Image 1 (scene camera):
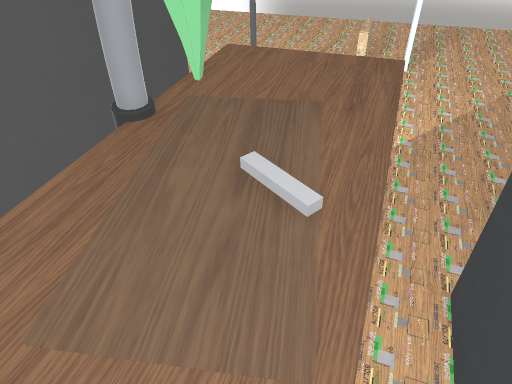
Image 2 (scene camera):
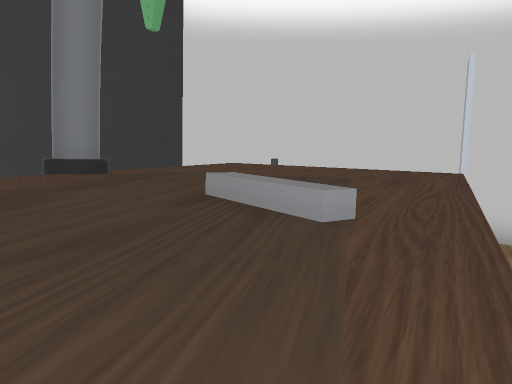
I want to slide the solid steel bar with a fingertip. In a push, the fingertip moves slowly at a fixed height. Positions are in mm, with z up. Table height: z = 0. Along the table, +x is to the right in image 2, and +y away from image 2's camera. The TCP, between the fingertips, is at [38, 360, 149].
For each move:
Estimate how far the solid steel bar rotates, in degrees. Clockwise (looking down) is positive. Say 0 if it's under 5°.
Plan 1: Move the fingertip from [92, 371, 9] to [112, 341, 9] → 0
